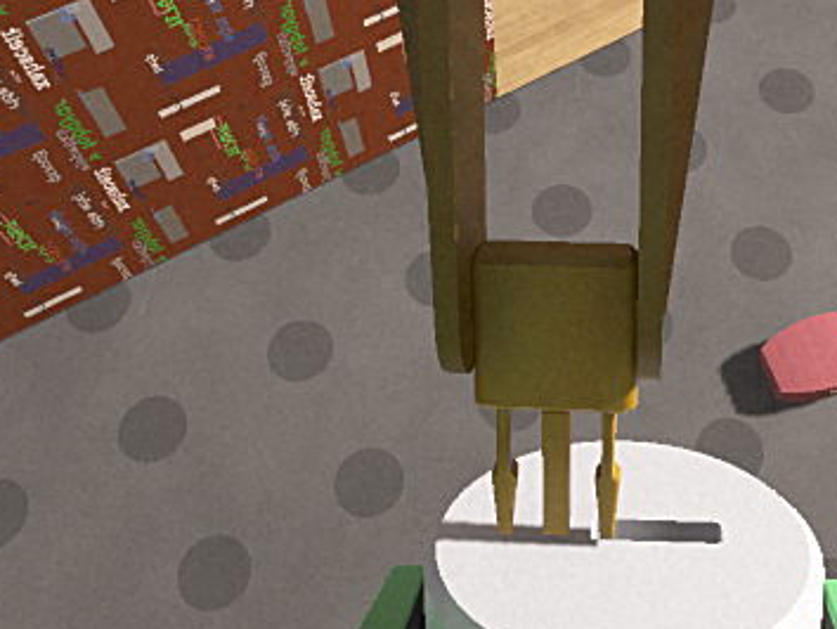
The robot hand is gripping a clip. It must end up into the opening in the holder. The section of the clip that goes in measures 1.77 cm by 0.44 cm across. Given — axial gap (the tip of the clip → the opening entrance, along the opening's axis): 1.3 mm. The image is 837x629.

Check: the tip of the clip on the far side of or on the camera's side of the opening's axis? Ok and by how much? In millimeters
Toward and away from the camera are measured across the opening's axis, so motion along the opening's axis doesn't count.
Camera's side, 2 mm
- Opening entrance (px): (656, 530)
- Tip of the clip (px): (556, 527)
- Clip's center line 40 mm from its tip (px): (555, 258)
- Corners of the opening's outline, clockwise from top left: (591, 518), (720, 522), (723, 543), (590, 539)
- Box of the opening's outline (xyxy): [590, 518, 723, 543]
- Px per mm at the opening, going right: 7.1
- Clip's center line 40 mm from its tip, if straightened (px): (555, 258)
